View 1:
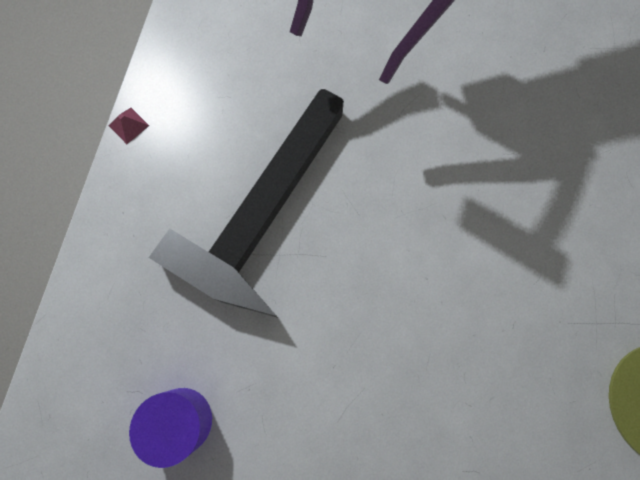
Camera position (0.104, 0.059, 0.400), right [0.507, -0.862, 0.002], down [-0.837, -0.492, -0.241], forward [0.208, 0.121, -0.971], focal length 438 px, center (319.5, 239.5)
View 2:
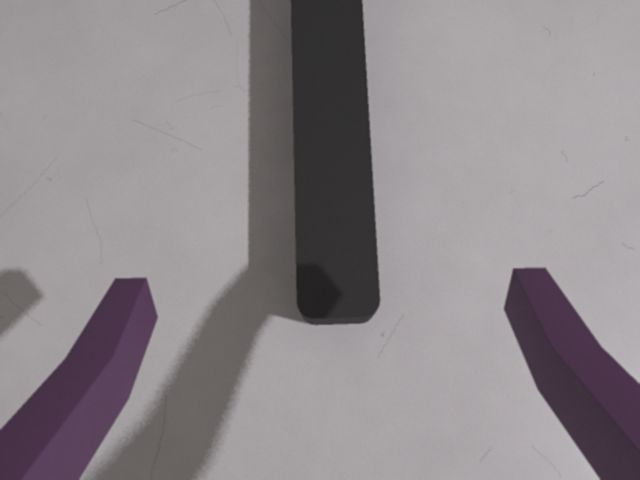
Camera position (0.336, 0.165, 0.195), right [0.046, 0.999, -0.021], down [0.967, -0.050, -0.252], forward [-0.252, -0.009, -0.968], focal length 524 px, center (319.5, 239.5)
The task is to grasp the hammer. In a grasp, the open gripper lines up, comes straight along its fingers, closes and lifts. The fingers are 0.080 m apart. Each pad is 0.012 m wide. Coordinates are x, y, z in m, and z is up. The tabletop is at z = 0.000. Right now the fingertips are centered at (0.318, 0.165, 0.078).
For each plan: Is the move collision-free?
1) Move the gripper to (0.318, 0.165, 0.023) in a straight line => Yes
